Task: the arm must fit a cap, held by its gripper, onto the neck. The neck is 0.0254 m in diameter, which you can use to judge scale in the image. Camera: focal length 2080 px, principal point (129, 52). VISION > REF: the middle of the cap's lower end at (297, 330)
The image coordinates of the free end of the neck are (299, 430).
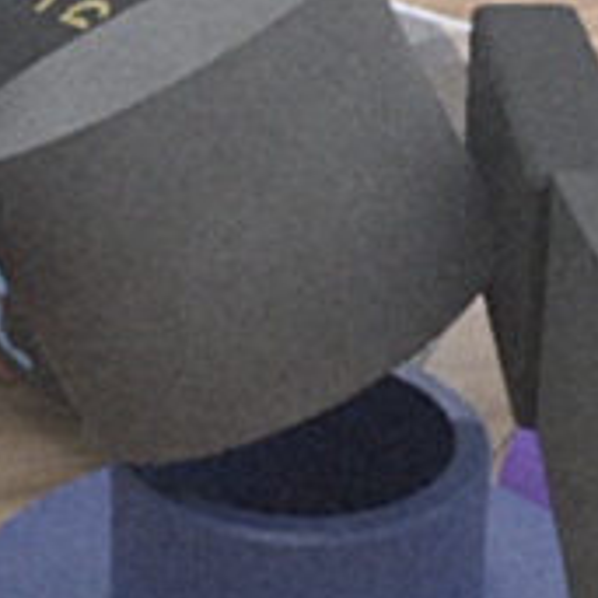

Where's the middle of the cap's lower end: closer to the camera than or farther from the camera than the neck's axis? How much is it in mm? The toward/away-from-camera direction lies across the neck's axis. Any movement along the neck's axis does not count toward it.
0 mm
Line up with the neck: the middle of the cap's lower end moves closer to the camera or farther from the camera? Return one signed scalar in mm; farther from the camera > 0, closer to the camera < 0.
0
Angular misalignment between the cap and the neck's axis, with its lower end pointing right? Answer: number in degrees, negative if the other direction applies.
+28
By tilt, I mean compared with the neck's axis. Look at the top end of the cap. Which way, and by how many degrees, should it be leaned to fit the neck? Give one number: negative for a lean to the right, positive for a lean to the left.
-28°
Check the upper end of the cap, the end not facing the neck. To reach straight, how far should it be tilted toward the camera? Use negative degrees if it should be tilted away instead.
6°
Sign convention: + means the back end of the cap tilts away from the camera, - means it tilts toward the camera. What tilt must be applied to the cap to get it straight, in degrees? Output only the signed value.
-6
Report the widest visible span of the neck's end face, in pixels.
367 px
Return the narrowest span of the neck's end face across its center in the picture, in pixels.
190 px
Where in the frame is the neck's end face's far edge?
(301, 342)
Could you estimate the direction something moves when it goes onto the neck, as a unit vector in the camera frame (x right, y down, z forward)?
[0.01, 0.94, 0.35]
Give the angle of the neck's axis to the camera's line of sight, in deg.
59°
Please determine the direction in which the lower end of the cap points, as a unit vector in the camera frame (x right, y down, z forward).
[0.47, 0.87, 0.18]
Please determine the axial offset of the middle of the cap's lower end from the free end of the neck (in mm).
7 mm
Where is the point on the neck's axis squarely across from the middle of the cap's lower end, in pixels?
(301, 333)
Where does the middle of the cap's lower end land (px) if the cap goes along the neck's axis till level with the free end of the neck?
(295, 427)
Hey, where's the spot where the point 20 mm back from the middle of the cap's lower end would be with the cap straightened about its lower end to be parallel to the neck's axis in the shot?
(303, 43)
